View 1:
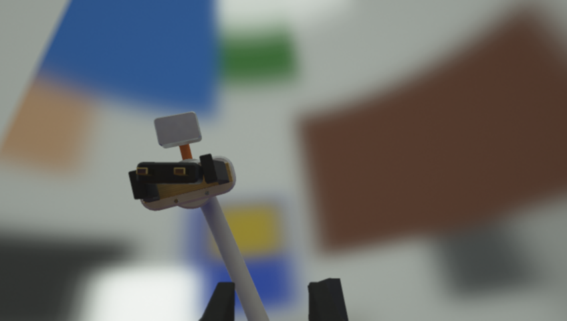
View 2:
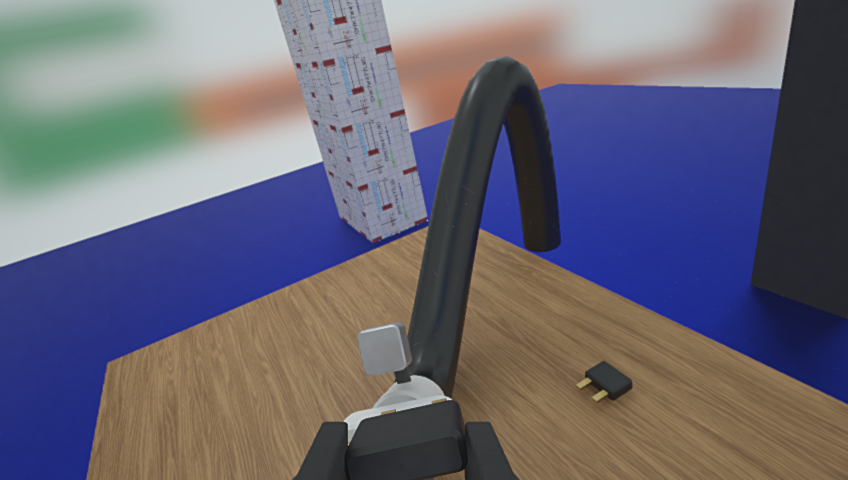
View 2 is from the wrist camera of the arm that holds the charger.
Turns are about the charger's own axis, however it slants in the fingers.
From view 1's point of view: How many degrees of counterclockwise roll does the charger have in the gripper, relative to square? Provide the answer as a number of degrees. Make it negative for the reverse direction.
-14
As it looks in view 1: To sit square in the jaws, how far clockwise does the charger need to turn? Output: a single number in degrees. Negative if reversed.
-14
